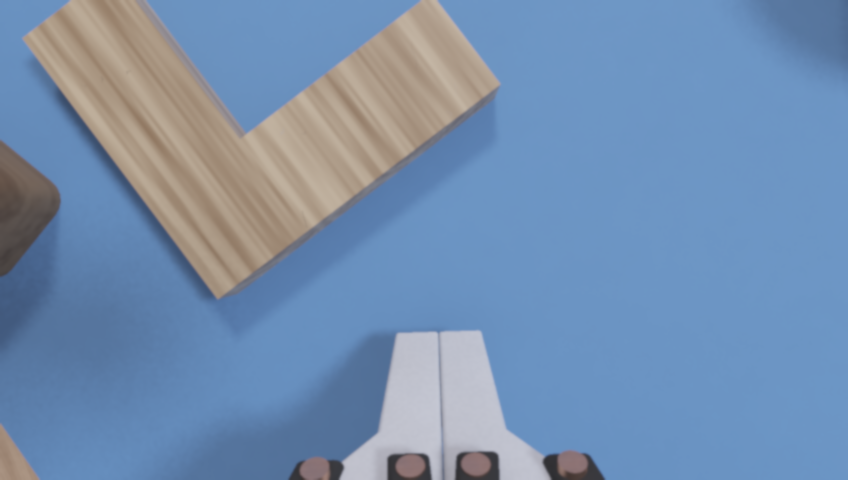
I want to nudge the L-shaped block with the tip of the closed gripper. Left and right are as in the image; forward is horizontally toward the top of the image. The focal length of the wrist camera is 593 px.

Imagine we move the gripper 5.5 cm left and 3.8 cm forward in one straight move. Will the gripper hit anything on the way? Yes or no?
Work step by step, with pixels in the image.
Path of the gripper's tip: (439, 366) to (198, 200)
Height above the table: 0.8 cm to 0.8 cm
After 3.3 cm, a finger hits the L-shaped block at (274, 254).
Answer: Yes
